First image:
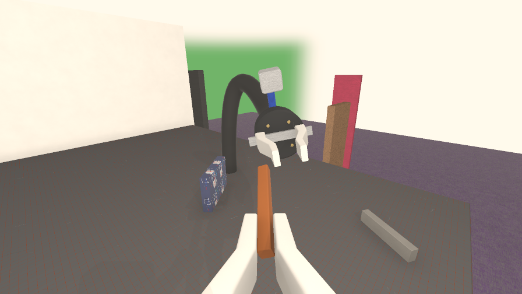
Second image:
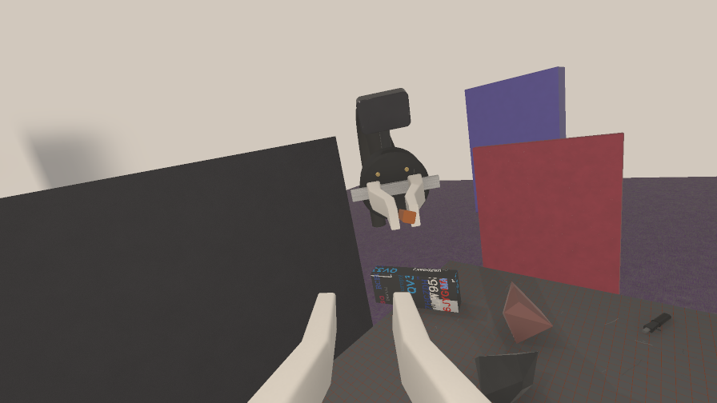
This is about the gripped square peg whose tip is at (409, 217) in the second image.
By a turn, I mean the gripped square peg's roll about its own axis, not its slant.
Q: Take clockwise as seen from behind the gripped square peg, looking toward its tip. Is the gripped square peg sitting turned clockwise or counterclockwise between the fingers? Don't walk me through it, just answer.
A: counterclockwise
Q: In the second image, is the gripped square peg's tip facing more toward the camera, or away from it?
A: toward
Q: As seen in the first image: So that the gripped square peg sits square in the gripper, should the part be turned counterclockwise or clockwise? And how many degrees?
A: clockwise, 19°
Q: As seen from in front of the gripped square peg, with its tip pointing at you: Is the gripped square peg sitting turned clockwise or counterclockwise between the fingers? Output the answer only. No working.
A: clockwise
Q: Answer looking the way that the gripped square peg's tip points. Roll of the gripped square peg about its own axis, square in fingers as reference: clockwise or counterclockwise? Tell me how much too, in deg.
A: counterclockwise, 19°
